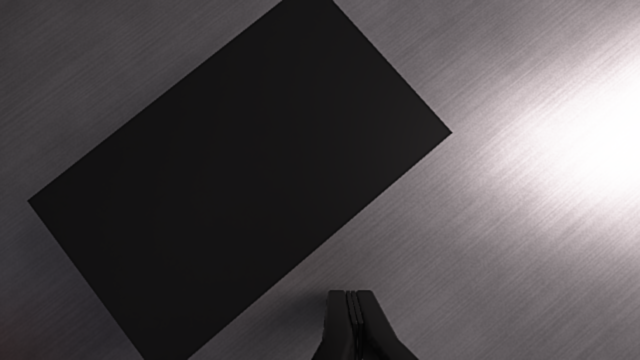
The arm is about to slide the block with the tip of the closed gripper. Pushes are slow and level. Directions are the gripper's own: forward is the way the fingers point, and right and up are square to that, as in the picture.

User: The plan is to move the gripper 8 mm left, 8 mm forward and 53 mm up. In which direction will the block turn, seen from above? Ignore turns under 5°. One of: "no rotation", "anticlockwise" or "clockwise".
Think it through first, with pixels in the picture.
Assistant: The push goes from [350, 307] to [327, 155].
In the picture, it goes mostly up.
The center of mass is at [257, 174]. Projected to the push's height, it's at [265, 177].
The push's line passes right of the center of mass.
Pushing up, right of the center of mass, turns it counterclockwise.
Answer: anticlockwise

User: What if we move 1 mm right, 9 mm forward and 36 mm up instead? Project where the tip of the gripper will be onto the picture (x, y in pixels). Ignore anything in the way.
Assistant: [350, 199]

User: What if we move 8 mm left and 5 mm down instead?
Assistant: [328, 321]
